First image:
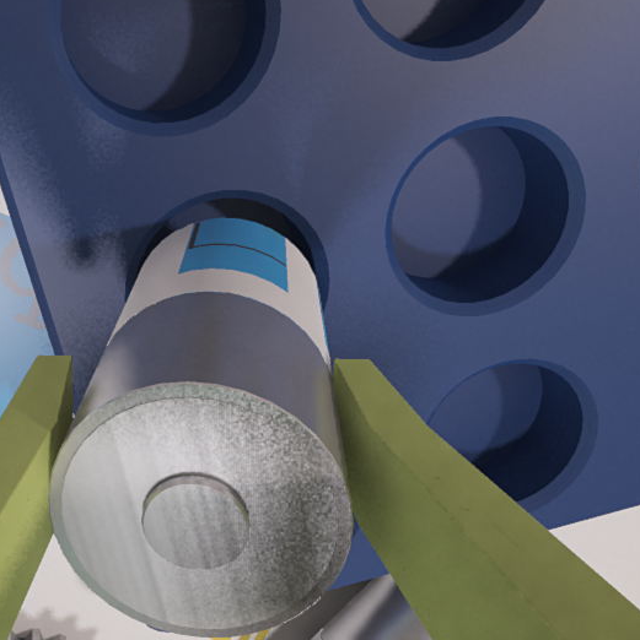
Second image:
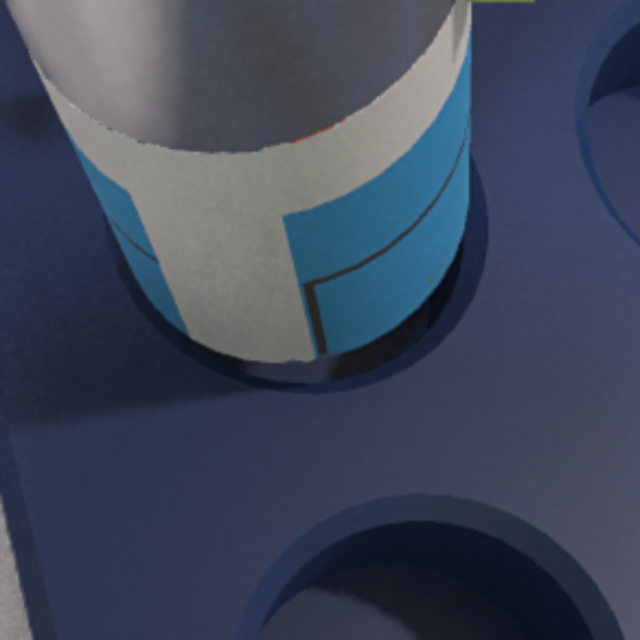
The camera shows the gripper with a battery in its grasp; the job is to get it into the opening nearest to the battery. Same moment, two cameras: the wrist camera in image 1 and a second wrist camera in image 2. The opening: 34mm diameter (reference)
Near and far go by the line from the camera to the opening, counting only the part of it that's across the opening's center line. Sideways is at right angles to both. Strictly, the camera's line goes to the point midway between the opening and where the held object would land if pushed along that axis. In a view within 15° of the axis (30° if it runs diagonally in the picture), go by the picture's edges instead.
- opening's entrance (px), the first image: (228, 290)
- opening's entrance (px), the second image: (298, 211)
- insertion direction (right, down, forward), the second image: [-0.11, 0.22, 0.97]

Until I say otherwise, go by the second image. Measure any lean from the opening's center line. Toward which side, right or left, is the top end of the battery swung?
left

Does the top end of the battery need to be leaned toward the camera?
No

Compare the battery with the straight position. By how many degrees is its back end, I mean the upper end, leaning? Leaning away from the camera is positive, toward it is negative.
-4°
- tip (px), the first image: (225, 305)
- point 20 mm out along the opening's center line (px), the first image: (253, 335)
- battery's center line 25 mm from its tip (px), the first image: (216, 369)
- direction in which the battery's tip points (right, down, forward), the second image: [0.14, 0.20, 0.97]

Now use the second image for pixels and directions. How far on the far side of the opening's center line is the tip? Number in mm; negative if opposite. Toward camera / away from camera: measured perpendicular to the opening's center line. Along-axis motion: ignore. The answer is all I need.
-2

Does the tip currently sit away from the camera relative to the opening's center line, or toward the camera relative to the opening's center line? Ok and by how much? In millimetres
2 mm toward
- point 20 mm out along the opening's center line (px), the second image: (333, 86)
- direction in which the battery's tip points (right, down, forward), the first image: [0.16, -0.34, 0.93]
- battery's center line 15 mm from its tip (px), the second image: (272, 108)
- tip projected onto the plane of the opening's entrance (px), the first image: (221, 297)
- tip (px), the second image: (292, 200)

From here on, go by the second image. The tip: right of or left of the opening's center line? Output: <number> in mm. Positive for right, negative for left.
-1
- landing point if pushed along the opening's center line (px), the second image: (286, 223)

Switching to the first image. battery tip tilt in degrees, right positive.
13

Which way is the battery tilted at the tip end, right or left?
Right
